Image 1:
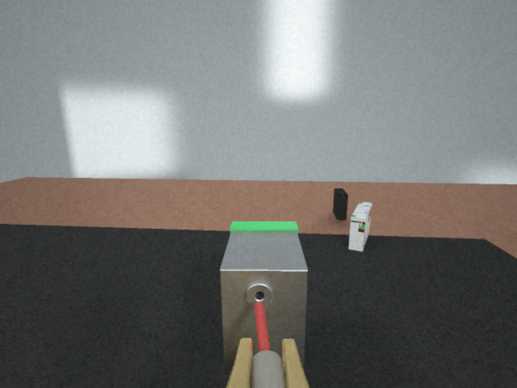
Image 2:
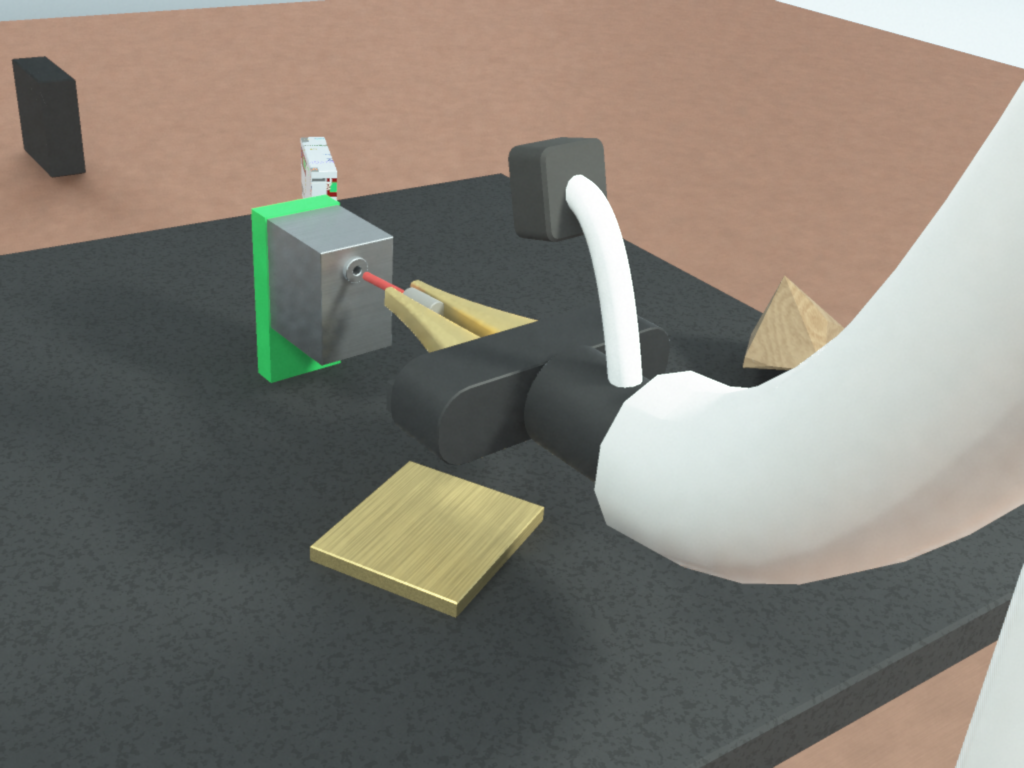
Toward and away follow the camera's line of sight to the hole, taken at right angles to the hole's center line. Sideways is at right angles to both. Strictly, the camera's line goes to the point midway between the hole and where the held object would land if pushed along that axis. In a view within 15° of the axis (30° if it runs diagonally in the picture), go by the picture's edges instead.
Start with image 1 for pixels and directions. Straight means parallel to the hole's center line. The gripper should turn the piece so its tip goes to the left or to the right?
So the tip goes to the right.
